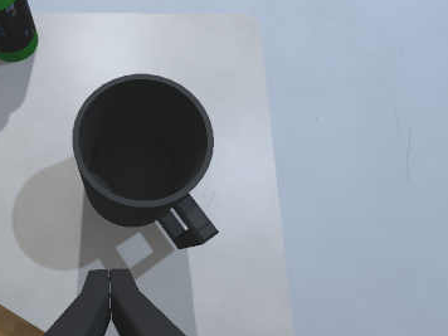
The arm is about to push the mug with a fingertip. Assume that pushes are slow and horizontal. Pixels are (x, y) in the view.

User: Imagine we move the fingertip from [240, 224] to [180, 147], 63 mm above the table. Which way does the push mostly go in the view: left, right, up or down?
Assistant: up

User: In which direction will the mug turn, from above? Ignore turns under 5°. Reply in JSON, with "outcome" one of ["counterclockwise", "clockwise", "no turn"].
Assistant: {"outcome": "counterclockwise"}
